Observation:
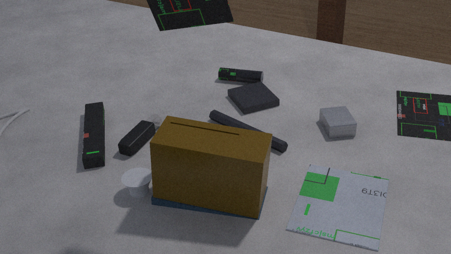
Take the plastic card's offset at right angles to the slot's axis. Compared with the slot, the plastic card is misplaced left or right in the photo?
Left
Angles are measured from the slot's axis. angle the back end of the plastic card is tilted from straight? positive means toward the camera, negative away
+7°
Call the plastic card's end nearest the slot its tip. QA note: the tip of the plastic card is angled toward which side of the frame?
Right
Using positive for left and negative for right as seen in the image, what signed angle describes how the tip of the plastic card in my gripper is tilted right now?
-18°
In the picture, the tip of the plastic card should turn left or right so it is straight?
left
